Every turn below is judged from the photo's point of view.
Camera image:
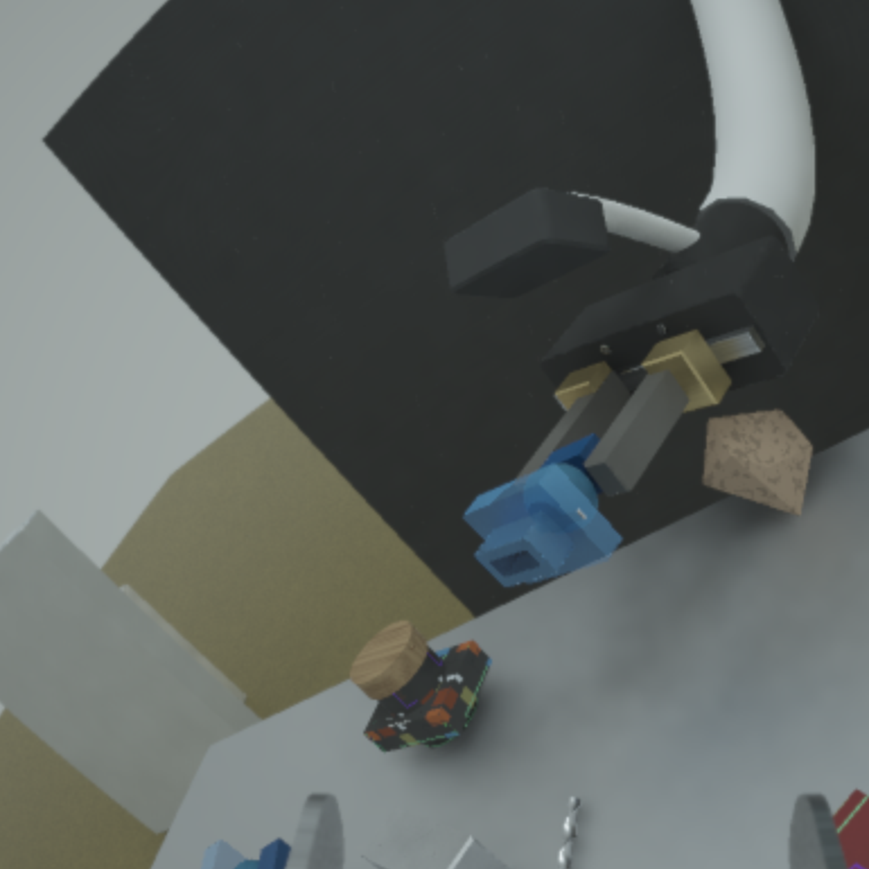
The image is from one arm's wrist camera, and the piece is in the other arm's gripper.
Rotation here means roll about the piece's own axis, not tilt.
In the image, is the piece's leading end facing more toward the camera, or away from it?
Toward

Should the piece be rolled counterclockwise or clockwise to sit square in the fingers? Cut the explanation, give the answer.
Clockwise
